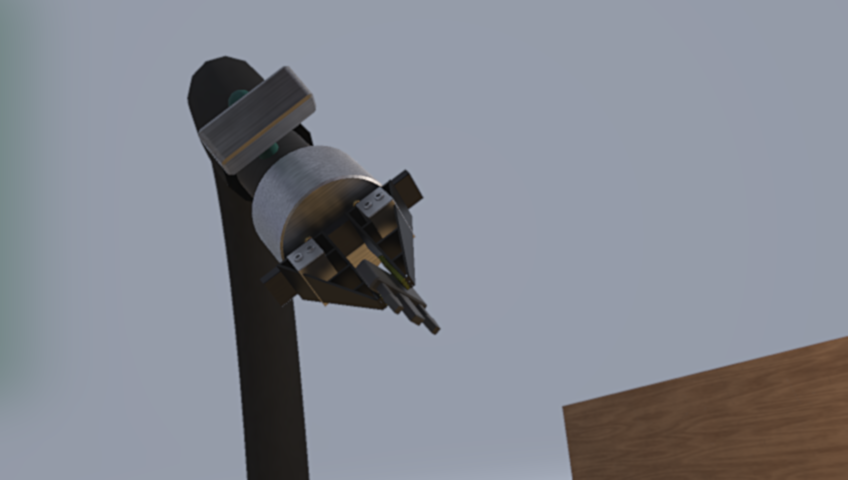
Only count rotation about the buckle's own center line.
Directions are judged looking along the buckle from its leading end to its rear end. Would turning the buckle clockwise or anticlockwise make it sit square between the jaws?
clockwise
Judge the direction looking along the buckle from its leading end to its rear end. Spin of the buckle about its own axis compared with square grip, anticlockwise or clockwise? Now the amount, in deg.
20° anticlockwise
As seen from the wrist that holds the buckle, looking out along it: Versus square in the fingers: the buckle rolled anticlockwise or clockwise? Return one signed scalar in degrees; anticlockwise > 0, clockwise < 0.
-20
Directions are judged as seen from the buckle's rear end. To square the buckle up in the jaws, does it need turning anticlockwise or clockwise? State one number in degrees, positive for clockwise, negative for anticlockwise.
-20
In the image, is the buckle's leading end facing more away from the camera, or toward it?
toward
